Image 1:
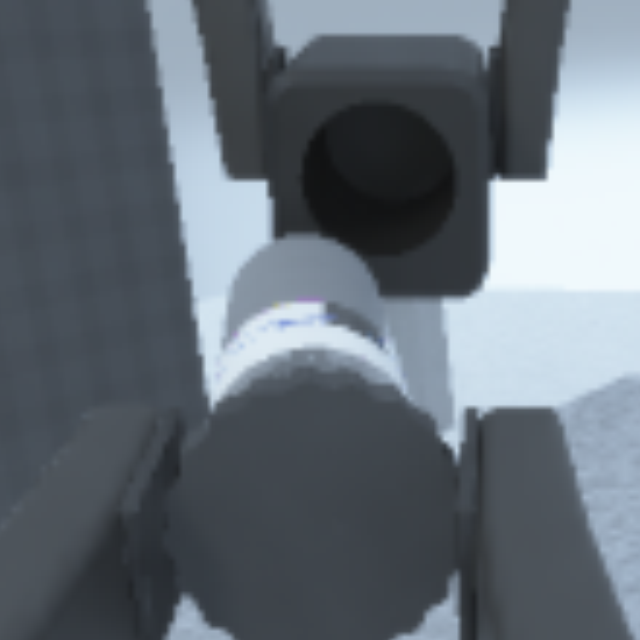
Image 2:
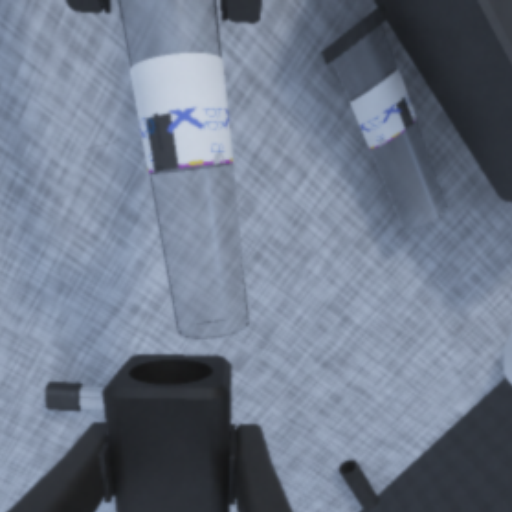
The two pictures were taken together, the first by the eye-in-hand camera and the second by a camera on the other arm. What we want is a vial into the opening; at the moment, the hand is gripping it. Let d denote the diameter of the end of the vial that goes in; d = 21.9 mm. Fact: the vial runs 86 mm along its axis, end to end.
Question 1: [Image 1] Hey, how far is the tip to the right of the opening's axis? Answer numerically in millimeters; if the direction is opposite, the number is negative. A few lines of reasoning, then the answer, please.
Tip at (304, 309), opening at (379, 180)
Gap along the axis ≈ 8.0 mm
Pushed straight in, it lands at (310, 293)
Its miss has a component of 74.5 px to the left
Scale that way ≈ 6.79 px/mm
Offset = 74.5 / 6.79 = 11.0 mm
Answer: -11.0
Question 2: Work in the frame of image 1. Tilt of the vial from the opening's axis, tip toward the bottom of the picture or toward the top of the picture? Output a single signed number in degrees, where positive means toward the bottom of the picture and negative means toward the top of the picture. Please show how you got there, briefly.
Tip at (304, 309)
50 mm back along its center line: (311, 410)
If it were straight, that would be at (257, 437)
The difference has a component of 24.1 px toward the top of the picture
At about 8.28 px/mm, that's 24.1 / 8.28 = 2.9 mm
Its back end leans asin(2.9 / 50) = 3° that way, so its tip points toward the bottom of the picture
Answer: +3
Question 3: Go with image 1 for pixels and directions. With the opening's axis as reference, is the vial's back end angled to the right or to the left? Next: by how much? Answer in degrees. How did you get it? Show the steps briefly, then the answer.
Tip at (304, 309)
50 mm back along its center line: (311, 410)
If it were straight, that would be at (257, 437)
The difference has a component of 55.9 px to the right
At about 8.91 px/mm, that's 55.9 / 8.91 = 6.3 mm
Its back end leans asin(6.3 / 50) = 7° that way, so its tip points to the left
Answer: Right, 7°
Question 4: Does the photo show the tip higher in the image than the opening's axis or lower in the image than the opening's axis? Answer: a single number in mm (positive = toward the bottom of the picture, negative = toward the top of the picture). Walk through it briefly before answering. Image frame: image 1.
Tip at (304, 309), opening at (379, 180)
Gap along the axis ≈ 8.0 mm
Pushed straight in, it lands at (310, 293)
Its miss has a component of 112.4 px toward the bottom of the picture
Scale that way ≈ 6.65 px/mm
Offset = 112.4 / 6.65 = 16.9 mm
Answer: +16.9
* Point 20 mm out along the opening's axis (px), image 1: (370, 211)
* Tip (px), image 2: (213, 328)
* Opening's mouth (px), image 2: (171, 371)
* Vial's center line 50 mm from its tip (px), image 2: (186, 133)
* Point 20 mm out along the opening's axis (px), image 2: (167, 296)
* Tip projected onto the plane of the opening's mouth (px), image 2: (214, 354)
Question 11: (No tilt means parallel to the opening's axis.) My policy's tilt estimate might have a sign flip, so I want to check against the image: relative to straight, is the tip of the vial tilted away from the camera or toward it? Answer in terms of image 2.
The tip is tilted away from the camera.
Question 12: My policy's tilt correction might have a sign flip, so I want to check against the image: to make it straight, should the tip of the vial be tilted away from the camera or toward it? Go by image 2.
The tip should be tilted toward the camera.
